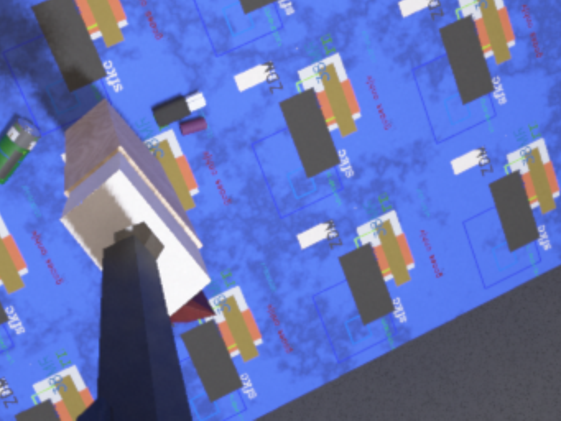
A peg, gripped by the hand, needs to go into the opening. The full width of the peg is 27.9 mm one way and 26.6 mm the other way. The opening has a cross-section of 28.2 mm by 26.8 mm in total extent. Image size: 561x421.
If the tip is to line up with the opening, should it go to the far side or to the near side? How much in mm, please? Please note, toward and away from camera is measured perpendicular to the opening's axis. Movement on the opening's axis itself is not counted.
3 mm to the near side
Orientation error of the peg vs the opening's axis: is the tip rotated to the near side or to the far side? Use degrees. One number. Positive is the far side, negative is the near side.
+1
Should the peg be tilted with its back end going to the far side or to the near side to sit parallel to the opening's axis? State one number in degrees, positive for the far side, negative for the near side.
+1
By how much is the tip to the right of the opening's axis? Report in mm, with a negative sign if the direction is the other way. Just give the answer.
-5
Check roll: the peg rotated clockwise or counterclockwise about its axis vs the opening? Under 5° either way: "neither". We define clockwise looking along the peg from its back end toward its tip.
neither
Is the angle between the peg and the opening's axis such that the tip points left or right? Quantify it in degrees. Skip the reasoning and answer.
1° left
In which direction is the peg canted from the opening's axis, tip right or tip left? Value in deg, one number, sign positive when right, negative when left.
-1
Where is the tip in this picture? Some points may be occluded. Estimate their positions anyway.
(128, 262)
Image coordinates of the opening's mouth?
(137, 248)
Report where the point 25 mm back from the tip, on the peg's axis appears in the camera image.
(130, 287)
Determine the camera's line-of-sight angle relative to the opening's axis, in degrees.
24
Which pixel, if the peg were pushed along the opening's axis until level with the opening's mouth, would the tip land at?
(127, 255)
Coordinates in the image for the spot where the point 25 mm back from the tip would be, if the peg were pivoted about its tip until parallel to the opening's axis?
(128, 288)
